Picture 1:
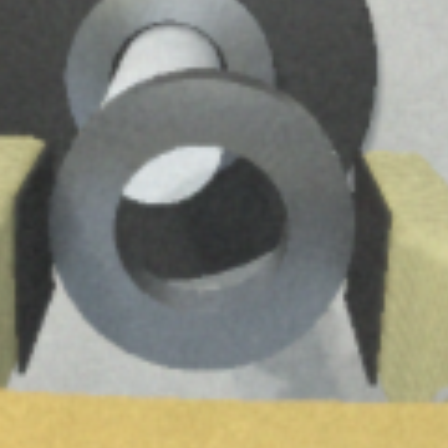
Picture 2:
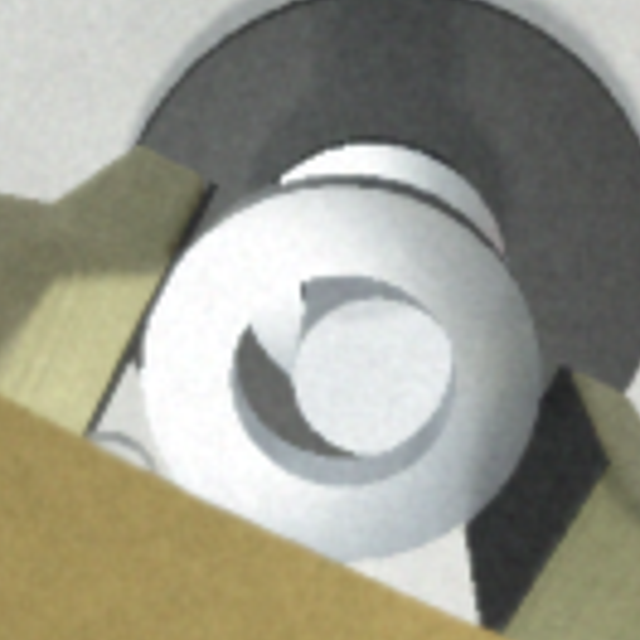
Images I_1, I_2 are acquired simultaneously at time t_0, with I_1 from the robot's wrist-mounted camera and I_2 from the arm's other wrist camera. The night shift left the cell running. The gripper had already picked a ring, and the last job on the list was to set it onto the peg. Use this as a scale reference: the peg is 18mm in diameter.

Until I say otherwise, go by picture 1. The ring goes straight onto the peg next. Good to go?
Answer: No. Shift the ring 6.9 mm to the left and 4.5 mm toward the viewer. Then slide it straight on.
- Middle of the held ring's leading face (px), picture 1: (202, 212)
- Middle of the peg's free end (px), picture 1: (157, 141)
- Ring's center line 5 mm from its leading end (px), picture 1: (201, 225)
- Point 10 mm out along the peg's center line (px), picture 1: (153, 160)
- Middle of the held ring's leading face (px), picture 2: (343, 358)
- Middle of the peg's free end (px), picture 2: (376, 378)
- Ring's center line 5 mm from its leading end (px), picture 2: (342, 374)
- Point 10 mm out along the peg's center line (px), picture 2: (377, 410)
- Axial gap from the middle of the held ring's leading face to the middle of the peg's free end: 15.6 mm
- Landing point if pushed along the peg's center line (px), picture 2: (344, 312)
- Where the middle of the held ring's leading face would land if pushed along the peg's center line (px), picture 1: (203, 177)
